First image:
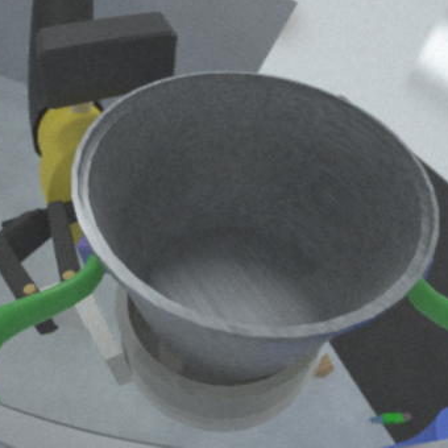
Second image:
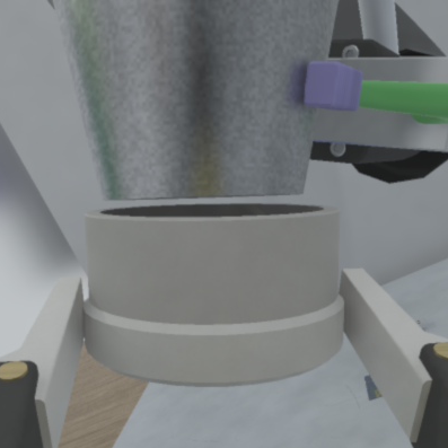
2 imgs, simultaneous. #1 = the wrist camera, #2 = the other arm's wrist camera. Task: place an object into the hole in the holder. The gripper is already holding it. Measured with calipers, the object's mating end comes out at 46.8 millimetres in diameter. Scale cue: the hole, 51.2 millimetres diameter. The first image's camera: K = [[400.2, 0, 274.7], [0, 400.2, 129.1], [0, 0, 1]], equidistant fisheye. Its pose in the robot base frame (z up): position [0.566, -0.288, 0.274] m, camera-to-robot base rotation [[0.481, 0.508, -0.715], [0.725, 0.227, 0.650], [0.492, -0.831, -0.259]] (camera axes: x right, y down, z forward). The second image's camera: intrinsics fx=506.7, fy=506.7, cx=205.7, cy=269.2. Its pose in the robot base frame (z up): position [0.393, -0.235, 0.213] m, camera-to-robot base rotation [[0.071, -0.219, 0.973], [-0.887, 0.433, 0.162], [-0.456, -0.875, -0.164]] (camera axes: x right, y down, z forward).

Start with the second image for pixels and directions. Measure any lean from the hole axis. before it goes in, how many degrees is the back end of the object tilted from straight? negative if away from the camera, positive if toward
-2.4°

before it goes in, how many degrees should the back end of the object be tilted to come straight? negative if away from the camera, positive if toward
+2.4°

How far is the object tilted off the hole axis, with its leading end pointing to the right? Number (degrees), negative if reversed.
0.8

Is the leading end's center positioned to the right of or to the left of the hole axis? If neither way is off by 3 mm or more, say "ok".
ok

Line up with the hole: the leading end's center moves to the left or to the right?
Right

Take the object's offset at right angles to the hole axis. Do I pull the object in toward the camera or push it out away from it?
Pull it in toward the camera, 2 mm.

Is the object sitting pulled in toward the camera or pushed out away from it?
Pushed out away from the camera, 2 mm.
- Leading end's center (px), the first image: (235, 294)
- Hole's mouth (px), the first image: (223, 296)
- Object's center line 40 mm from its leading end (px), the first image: (258, 186)
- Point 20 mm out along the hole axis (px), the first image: (228, 250)
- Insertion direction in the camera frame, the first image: [-0.15, 0.82, 0.55]
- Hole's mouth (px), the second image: (211, 209)
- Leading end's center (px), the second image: (202, 197)
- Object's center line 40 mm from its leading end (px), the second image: (197, 18)
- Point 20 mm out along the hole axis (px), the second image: (210, 120)
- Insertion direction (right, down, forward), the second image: [0.02, 0.98, 0.17]
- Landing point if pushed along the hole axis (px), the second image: (203, 208)
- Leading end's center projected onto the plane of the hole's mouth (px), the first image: (234, 300)
